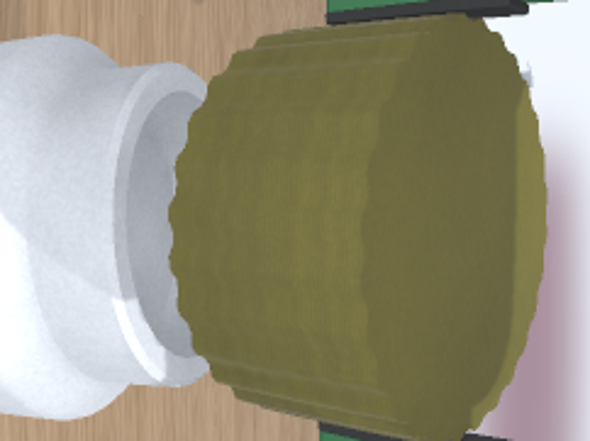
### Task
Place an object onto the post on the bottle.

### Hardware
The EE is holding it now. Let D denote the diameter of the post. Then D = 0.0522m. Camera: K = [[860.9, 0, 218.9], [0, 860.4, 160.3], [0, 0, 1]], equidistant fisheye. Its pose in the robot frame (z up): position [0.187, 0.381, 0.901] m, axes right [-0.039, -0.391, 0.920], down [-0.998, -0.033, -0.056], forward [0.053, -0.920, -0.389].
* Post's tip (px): [191, 224]
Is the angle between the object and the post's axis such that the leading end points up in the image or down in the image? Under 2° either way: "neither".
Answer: Up
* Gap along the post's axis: 17.5 mm
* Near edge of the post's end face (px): [112, 226]
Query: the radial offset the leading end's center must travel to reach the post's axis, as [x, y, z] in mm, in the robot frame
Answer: [0.2, 3.6, 0.0]
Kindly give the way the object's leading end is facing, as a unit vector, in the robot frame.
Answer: [0.07, -0.32, -0.95]
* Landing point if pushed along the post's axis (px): [200, 224]
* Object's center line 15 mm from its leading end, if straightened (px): [396, 217]
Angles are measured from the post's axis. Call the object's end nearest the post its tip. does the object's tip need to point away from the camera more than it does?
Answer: no
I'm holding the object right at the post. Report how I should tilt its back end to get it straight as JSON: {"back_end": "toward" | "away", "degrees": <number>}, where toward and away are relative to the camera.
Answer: {"back_end": "away", "degrees": 19}
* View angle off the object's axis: 54°
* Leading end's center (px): [302, 221]
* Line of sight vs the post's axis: 65°
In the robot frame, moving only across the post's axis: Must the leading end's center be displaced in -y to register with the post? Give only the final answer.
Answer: No
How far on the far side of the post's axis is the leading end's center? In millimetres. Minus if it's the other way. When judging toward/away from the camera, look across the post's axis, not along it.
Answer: +3.6
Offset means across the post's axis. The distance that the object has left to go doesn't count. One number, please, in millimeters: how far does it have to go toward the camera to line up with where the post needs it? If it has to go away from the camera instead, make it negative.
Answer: +3.6 mm
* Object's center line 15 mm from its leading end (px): [385, 225]
